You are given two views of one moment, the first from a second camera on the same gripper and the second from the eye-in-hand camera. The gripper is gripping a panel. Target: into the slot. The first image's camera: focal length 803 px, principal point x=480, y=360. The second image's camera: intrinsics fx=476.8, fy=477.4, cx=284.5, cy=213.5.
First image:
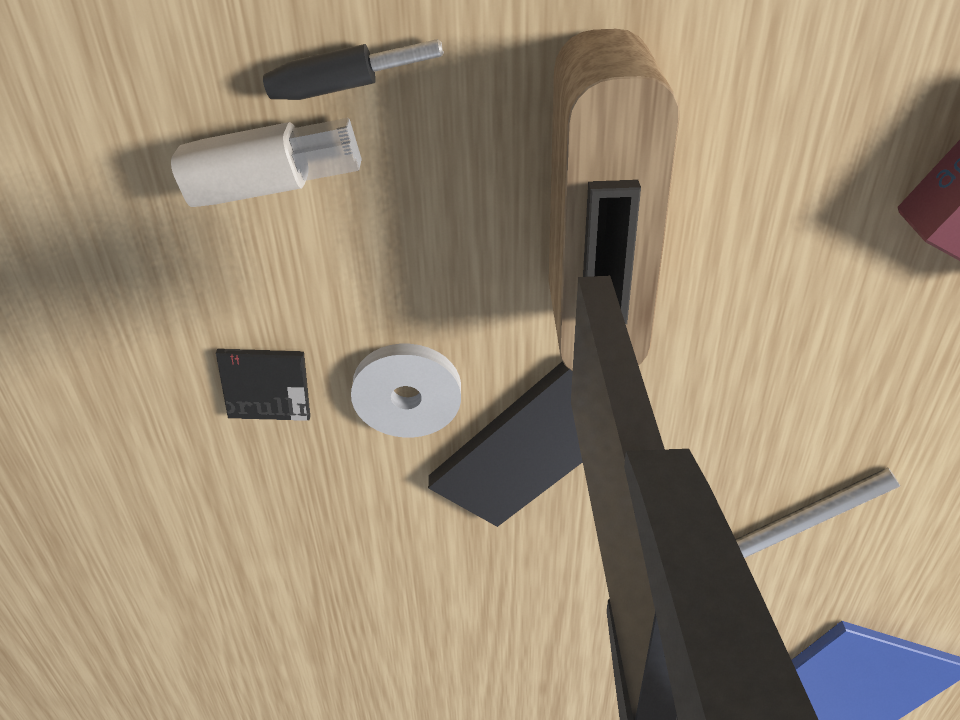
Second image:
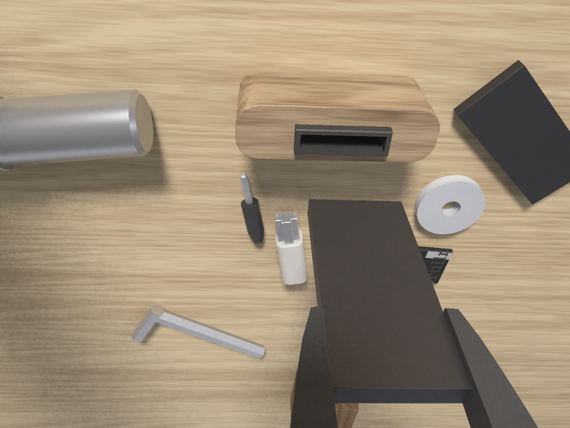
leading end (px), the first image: x=589, y=342
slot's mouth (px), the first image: x=610, y=261
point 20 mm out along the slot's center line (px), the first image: x=623, y=309
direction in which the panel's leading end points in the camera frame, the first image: [-0.04, -0.62, 0.78]
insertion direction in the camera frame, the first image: [-0.02, -0.62, 0.78]
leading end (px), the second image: x=354, y=207
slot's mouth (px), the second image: x=343, y=143
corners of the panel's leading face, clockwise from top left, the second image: x=308, y=198, x=401, y=201, x=397, y=215, x=307, y=213
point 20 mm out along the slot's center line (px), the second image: x=349, y=172
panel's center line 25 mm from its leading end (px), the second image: x=365, y=254
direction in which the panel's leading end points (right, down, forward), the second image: [-0.03, -0.61, 0.79]
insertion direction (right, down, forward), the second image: [-0.03, -0.63, 0.78]
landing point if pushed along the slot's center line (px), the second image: x=343, y=162
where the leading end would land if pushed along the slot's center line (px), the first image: x=573, y=268
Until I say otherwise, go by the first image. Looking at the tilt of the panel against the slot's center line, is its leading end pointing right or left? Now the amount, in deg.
1° left
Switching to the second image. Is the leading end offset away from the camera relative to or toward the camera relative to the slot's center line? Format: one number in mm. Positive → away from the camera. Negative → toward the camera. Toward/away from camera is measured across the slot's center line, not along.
8.6
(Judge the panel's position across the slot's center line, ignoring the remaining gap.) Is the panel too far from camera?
Yes
